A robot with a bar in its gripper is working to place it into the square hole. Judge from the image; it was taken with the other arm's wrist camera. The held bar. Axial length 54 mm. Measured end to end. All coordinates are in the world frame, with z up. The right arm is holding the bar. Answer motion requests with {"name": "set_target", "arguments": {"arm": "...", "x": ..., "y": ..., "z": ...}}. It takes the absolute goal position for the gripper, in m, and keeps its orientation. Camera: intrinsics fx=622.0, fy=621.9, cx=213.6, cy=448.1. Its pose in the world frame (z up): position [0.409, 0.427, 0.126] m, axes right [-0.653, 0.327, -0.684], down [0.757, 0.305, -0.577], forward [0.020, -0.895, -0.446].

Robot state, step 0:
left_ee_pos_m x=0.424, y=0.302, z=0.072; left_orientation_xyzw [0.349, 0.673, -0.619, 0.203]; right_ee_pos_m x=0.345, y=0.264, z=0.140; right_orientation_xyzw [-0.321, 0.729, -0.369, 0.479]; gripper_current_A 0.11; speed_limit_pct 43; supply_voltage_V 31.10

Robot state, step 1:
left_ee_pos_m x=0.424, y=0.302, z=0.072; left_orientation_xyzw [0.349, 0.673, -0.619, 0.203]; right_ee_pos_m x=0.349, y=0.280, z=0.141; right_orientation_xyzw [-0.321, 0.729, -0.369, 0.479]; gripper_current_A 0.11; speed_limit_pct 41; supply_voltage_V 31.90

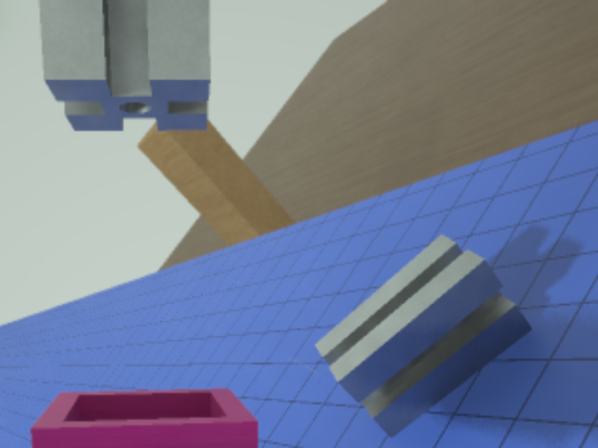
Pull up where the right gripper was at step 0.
x=0.345, y=0.264, z=0.140
